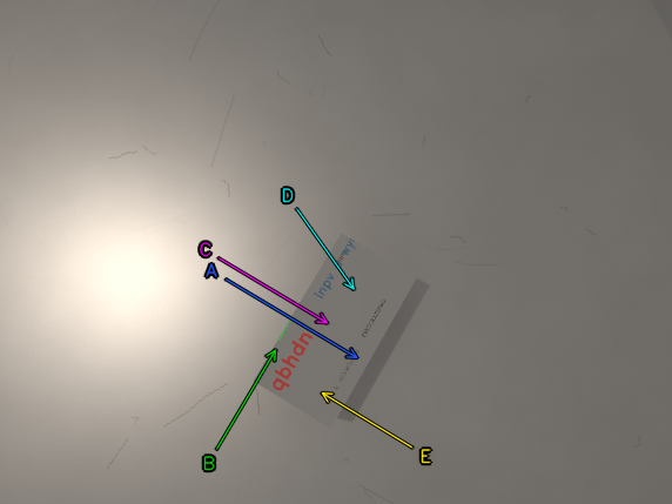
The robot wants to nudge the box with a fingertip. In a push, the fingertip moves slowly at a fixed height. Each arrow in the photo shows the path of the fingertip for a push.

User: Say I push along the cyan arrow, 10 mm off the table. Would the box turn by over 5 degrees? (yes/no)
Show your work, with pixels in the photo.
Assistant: The push goes from (296, 208) to (353, 288).
In the photo, it goes mostly down.
The center of mass is at (335, 327).
The push's line passes right of the center of mass.
Pushing down, right of the center of mass, turns it clockwise.
Answer: yes
